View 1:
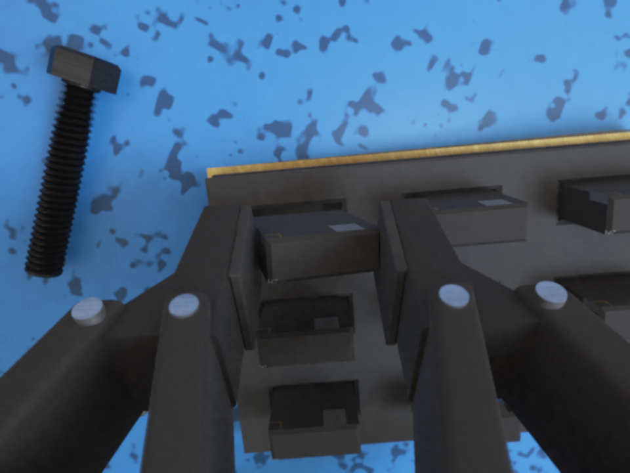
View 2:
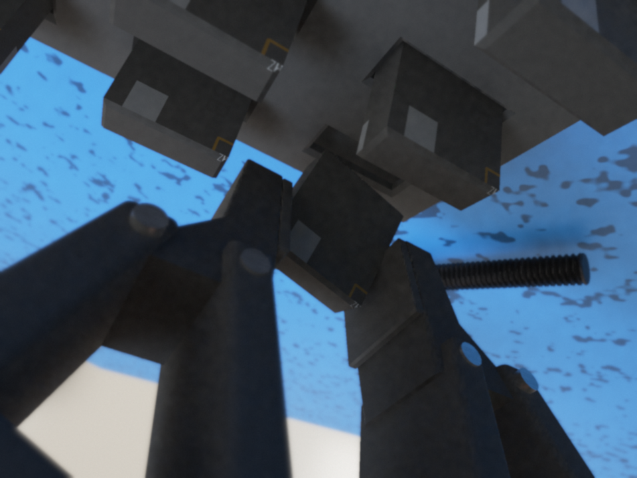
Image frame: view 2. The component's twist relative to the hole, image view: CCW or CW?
CW

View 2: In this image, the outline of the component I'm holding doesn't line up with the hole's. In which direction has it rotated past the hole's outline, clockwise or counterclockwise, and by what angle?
Clockwise, 3°.

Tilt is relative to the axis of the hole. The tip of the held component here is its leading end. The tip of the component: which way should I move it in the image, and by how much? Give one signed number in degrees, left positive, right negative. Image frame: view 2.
14°

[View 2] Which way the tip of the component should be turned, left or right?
It should be turned to the left.

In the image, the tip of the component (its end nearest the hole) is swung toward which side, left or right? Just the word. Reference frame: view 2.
right

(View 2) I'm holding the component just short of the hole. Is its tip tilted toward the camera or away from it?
Away from the camera.

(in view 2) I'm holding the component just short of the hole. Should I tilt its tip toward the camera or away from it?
Toward the camera.
